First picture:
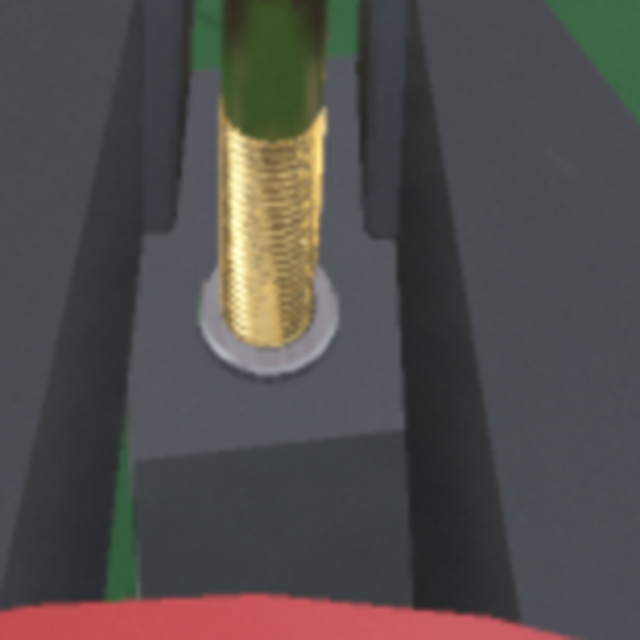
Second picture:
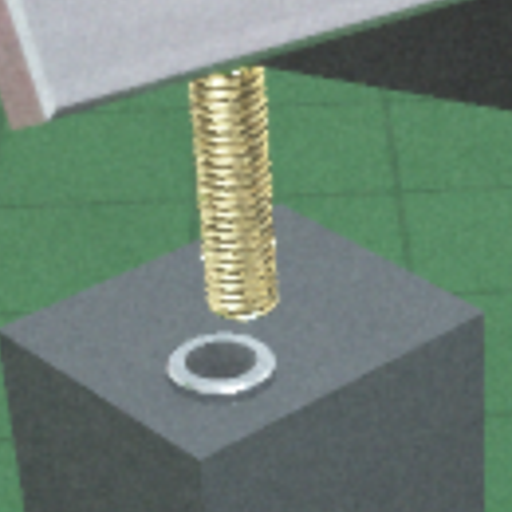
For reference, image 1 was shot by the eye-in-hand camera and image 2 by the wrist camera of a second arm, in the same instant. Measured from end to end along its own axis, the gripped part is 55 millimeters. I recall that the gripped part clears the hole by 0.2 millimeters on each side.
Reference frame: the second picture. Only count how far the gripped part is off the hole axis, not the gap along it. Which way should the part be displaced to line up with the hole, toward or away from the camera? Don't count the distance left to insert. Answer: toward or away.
away
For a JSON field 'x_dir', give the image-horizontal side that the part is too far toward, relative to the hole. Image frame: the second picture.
right
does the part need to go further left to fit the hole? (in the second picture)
yes
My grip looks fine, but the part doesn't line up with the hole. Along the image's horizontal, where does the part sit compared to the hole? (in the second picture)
To the right of it.
